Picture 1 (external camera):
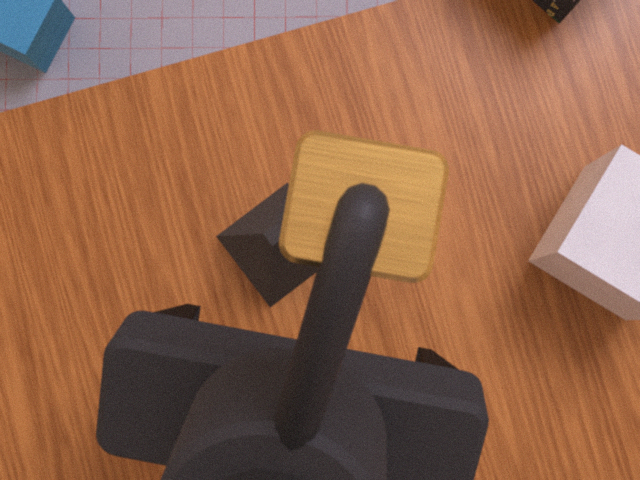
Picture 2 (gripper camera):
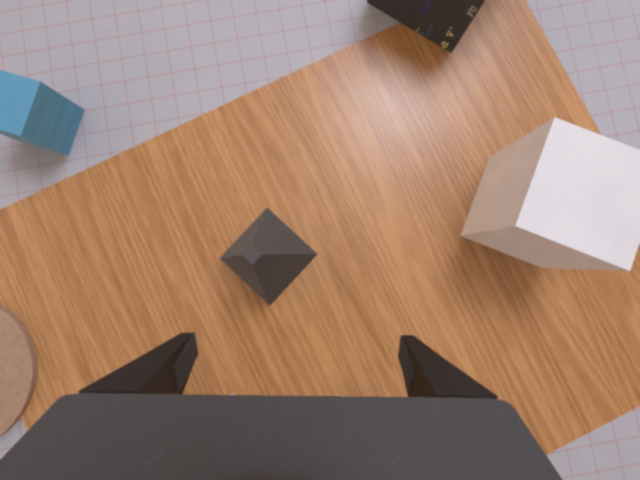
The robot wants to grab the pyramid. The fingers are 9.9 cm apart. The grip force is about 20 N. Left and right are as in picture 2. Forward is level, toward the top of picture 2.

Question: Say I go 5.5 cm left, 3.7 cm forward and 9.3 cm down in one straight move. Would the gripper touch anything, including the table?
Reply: Yes.
